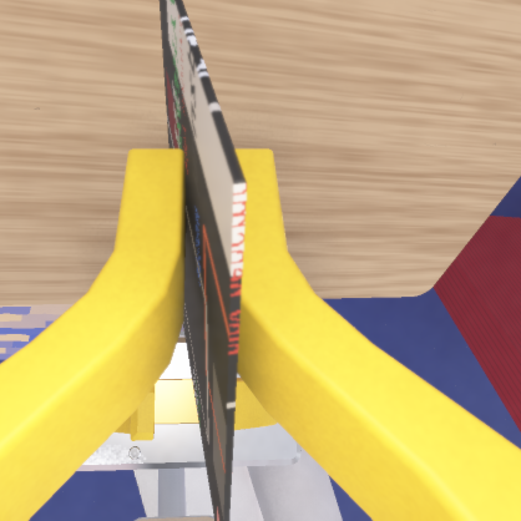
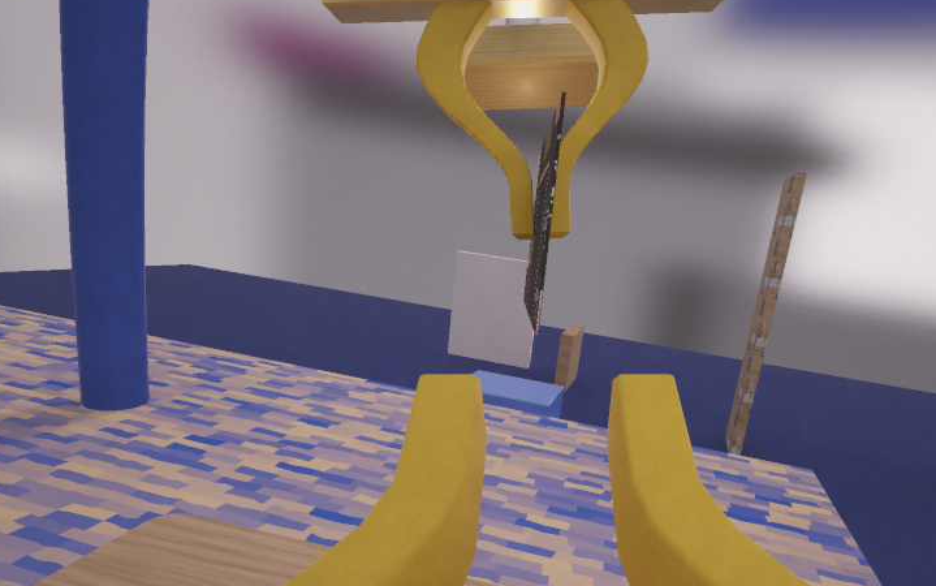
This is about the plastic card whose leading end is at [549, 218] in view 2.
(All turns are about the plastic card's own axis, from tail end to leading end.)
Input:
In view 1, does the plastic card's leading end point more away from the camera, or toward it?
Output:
away

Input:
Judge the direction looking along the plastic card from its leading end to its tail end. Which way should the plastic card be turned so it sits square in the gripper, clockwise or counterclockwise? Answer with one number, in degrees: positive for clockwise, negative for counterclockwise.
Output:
-10

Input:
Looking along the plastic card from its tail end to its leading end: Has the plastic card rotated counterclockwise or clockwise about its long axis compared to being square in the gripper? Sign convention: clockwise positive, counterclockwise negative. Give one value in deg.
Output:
-10
